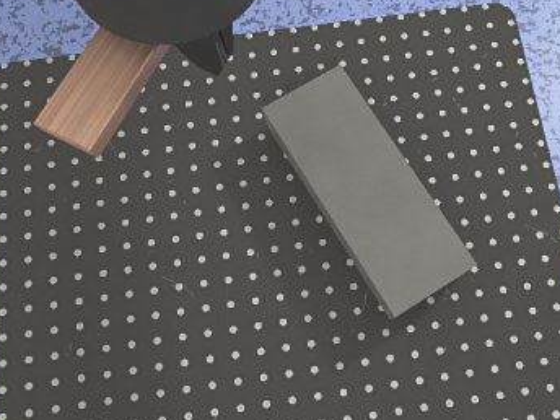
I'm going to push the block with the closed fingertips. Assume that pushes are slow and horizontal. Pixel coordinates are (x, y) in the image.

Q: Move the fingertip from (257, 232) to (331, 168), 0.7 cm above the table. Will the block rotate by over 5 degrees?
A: Yes
